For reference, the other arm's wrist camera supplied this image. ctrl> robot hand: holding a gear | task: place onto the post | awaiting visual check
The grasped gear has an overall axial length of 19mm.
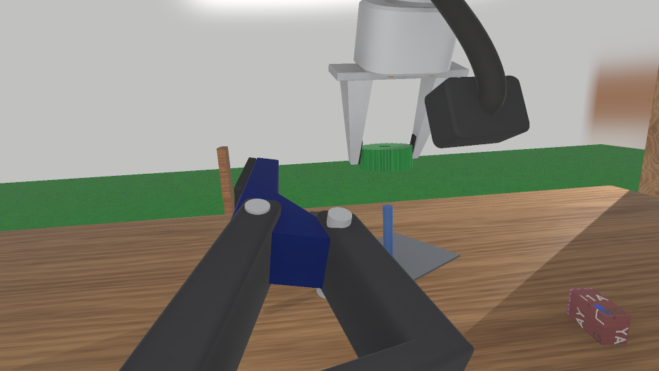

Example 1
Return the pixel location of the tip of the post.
(387, 206)

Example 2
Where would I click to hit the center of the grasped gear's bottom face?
(384, 166)

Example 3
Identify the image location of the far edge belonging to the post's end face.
(387, 204)

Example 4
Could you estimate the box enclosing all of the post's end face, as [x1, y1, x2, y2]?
[382, 204, 392, 207]

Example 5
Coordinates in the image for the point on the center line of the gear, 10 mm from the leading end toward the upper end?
(384, 156)

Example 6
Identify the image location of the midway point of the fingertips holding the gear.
(384, 160)

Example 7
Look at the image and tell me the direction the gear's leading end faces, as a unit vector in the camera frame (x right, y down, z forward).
[0.05, 0.97, 0.23]

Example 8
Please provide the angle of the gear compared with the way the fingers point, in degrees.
22°

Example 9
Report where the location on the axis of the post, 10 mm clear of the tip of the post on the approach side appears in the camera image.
(387, 196)

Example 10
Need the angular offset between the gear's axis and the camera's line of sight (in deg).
80°

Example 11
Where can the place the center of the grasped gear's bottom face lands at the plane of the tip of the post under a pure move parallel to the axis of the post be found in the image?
(385, 205)

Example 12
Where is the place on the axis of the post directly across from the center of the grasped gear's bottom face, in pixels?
(387, 167)

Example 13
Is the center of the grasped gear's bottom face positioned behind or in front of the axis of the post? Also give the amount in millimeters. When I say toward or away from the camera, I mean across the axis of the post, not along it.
Hard to tell from this view: probably between 2.0 mm in front and 12.0 mm behind. A closer look or another angle would help.
